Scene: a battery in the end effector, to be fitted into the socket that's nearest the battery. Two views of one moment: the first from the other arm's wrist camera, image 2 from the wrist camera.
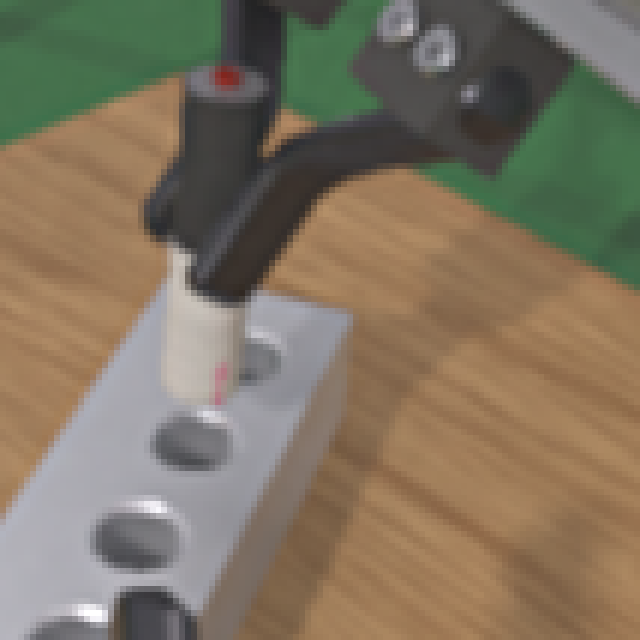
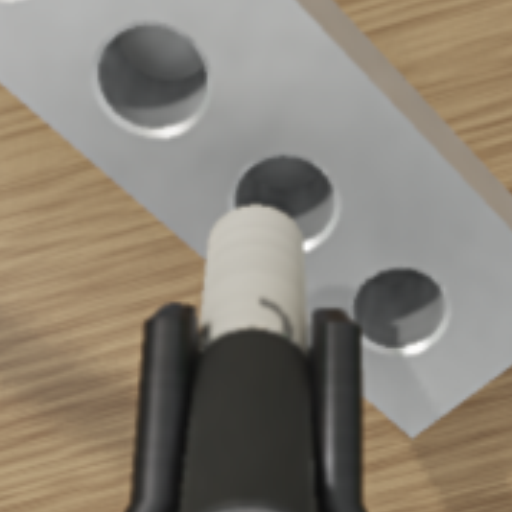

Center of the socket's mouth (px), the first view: [194, 440]
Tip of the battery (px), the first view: [200, 384]
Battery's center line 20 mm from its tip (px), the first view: [212, 255]
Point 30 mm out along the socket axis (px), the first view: [198, 257]
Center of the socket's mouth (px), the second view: [284, 204]
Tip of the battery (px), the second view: [256, 245]
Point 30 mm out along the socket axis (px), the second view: [286, 342]
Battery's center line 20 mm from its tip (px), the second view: [253, 357]
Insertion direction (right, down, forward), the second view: [-0.07, -0.52, 0.85]
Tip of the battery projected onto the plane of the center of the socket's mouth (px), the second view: [258, 197]
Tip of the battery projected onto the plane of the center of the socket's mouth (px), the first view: [198, 454]
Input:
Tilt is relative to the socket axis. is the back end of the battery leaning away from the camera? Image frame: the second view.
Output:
yes
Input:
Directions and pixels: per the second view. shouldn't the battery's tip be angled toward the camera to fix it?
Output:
no
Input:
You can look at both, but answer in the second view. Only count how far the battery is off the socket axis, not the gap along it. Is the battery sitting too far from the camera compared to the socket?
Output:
No
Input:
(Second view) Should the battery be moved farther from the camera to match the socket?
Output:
Yes
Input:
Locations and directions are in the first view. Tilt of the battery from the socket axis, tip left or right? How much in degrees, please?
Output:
3° left
